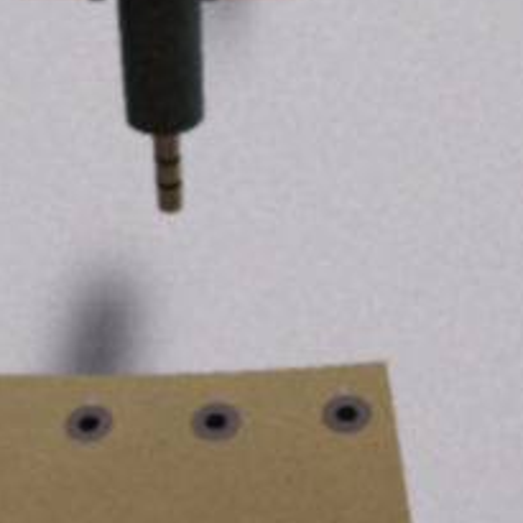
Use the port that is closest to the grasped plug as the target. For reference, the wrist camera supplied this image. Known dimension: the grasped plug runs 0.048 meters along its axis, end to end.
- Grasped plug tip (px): [170, 208]
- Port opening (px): [215, 421]
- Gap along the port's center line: 4.6 cm
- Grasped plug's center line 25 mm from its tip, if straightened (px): [143, 33]
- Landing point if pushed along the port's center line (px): [210, 430]
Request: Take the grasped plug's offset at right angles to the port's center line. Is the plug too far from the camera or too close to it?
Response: Too close to the camera, by 2 mm.
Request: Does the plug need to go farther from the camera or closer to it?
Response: Farther from the camera, by 2 mm.
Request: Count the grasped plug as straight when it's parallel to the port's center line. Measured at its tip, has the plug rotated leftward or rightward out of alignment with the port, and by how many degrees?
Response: Leftward, 4.6°
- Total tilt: 4.7°
